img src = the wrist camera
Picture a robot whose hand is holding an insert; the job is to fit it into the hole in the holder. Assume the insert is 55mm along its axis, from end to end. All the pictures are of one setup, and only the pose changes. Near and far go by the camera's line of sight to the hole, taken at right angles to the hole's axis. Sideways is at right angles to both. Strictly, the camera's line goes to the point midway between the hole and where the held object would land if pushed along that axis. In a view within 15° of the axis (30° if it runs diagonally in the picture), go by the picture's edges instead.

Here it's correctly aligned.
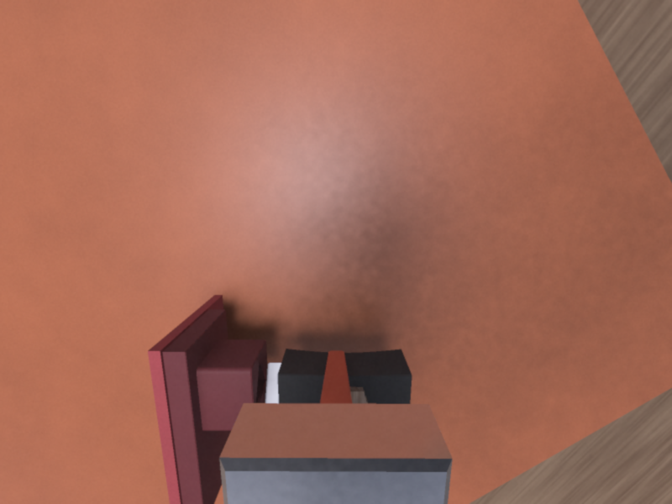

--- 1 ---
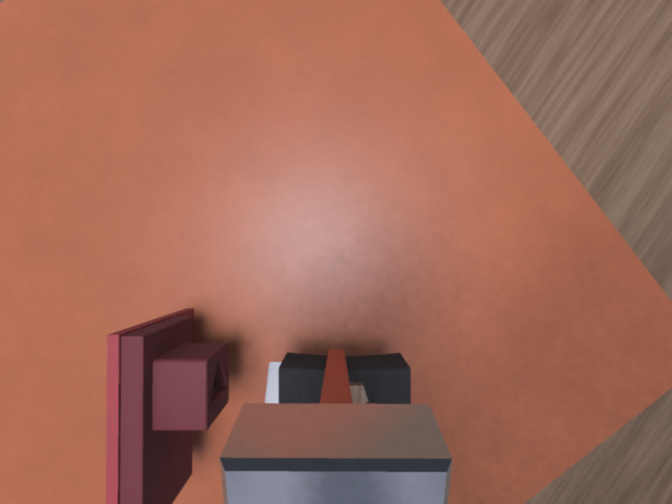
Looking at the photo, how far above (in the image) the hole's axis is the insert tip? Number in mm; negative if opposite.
-0.2
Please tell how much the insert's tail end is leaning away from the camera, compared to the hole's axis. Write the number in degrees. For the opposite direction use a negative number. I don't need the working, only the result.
0
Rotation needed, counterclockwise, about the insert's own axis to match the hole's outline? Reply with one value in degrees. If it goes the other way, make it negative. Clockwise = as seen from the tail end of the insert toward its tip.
0
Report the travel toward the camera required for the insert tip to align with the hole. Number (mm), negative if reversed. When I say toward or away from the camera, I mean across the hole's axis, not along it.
-0.2
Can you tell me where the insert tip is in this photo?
(269, 383)
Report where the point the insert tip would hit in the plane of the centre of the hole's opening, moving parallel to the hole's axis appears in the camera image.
(218, 383)

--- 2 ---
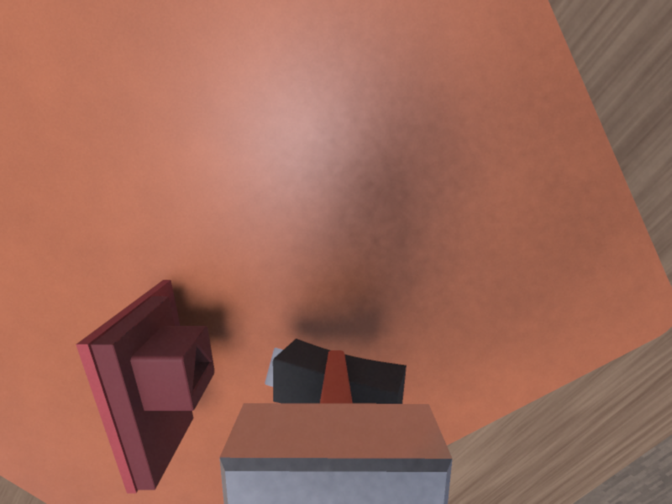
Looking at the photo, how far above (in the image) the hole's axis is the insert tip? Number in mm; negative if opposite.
0.5
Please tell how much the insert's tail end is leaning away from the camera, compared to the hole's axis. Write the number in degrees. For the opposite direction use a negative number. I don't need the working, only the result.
-17
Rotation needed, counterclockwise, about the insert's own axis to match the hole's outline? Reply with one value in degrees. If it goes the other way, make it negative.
7
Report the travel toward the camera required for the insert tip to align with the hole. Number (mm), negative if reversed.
3.1
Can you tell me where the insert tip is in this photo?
(274, 365)
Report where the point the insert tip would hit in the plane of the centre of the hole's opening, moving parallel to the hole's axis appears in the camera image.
(204, 365)
